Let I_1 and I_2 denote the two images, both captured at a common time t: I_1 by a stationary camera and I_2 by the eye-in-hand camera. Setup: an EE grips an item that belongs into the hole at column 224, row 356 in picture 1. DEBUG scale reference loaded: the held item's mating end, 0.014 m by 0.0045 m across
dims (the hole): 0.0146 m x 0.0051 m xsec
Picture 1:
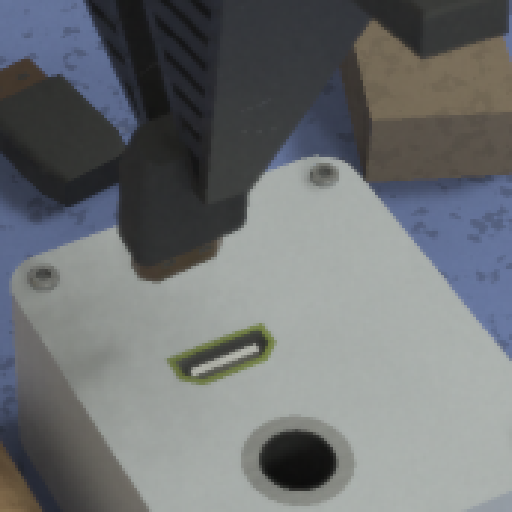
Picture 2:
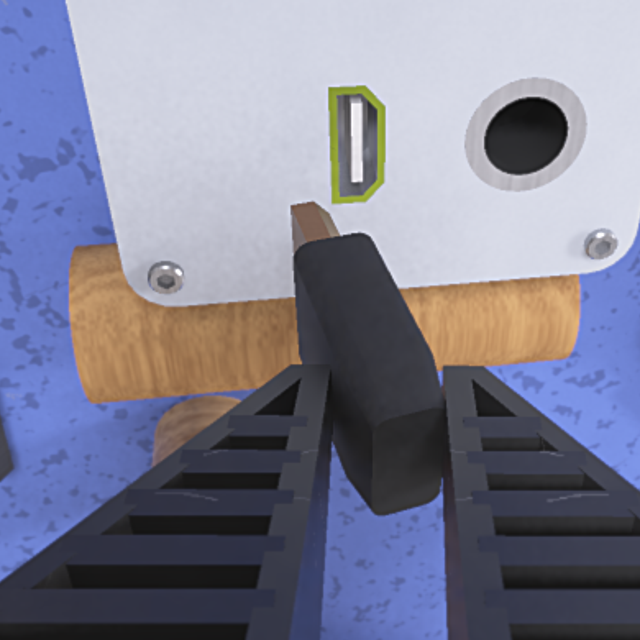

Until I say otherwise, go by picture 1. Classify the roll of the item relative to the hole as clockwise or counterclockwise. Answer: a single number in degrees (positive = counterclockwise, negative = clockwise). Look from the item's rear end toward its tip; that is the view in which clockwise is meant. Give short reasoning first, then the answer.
Across its tip, its midline runs from (137, 277) to (221, 242)
Matched to the hole, that would run from (137, 277) to (221, 242)
So it's rolled about 0°
Answer: 0

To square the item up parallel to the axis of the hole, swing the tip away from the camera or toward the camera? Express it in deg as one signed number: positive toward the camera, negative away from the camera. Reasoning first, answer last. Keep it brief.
If it were straight, the item would be seen about 43° from end-on
It's seen about 32° from end-on
Its rear end leans 43 - 32 = 11° toward the camera, so its tip points away from the camera
Answer: 11

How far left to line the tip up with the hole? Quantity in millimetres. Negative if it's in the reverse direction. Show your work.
Tip at (179, 259), hole at (224, 356)
Gap along the axis ≈ 16.3 mm
Pushed straight in, it lands at (178, 332)
Its miss has a component of 47.7 px left
Scale that way ≈ 6.59 px/mm
Offset = 47.7 / 6.59 = 7.2 mm
Answer: -7.2

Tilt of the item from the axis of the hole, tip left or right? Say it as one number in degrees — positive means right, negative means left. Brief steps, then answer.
Tip at (179, 259)
20 mm back along its center line: (184, 185)
If it were straight, that would be at (181, 164)
The difference has a component of 4.1 px right
At about 7.09 px/mm, that's 4.1 / 7.09 = 0.6 mm
Its rear end leans asin(0.6 / 20) = 2° that way, so its tip points left
Answer: -2

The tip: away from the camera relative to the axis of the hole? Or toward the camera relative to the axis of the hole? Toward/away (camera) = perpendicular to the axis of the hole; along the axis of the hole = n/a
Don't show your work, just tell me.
Away

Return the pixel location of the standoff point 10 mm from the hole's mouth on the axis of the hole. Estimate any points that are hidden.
(226, 313)

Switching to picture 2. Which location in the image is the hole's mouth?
(357, 146)

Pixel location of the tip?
(311, 249)

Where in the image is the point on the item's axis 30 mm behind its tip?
(395, 436)

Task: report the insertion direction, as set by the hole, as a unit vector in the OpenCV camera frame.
[-0.17, -0.65, 0.74]

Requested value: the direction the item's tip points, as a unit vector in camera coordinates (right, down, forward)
[-0.34, -0.67, 0.66]

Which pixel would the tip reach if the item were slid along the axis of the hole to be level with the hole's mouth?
(300, 178)
